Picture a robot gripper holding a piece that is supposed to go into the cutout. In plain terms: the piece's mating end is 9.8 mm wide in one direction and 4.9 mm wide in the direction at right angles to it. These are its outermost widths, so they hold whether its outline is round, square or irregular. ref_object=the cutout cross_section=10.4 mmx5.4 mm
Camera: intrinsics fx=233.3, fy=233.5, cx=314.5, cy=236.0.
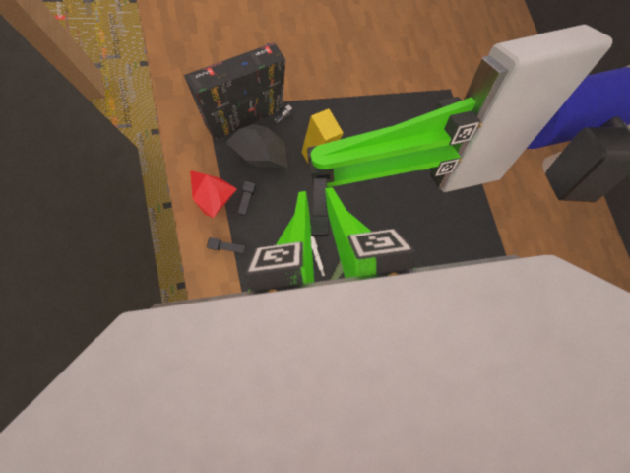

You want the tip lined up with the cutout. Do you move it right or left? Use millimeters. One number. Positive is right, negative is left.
2
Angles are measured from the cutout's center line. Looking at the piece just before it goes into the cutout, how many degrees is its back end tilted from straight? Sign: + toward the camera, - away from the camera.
-18°
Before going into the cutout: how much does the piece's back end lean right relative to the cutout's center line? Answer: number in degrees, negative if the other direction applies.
-8
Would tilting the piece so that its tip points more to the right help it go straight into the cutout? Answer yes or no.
no
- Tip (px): [320, 180]
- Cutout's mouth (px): [322, 178]
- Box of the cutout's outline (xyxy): [316, 174, 329, 181]
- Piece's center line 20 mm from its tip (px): [319, 203]
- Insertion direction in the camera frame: [-0.08, -0.86, 0.50]
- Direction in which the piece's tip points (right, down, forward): [0.03, -0.98, 0.19]
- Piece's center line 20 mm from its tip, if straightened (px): [322, 199]
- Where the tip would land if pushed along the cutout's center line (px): [320, 178]
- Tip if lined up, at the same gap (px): [323, 179]
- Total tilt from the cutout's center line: 20°
